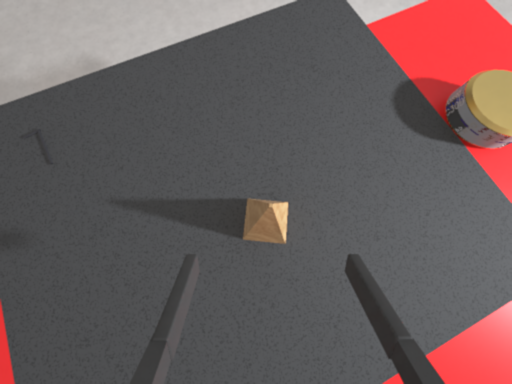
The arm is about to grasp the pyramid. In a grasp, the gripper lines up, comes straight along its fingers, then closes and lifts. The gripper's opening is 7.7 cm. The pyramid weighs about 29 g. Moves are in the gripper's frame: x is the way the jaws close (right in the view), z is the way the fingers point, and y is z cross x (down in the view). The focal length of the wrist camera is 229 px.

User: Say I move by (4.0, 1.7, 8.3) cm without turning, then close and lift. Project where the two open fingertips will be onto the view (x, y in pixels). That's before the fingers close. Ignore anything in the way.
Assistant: (266, 213) and (353, 213)

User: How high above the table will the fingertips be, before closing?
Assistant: 3.8 cm

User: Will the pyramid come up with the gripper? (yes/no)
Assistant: no
